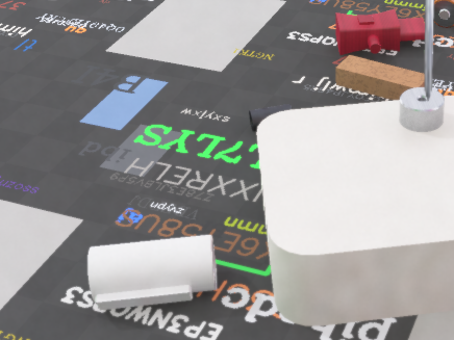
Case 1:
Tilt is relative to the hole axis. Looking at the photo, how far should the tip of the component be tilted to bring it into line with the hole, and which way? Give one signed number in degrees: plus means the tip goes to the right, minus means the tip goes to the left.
-2°
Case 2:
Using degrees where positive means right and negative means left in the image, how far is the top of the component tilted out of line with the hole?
-2°
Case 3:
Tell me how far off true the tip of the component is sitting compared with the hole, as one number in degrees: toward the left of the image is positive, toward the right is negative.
-2°
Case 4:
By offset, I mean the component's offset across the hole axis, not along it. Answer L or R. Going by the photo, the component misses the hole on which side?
R
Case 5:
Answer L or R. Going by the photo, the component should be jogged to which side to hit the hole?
L
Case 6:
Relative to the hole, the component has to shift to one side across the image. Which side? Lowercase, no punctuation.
left
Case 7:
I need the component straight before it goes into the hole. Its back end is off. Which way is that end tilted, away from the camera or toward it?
Away from the camera.
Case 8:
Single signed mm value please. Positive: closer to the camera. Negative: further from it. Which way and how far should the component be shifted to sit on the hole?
-49.0
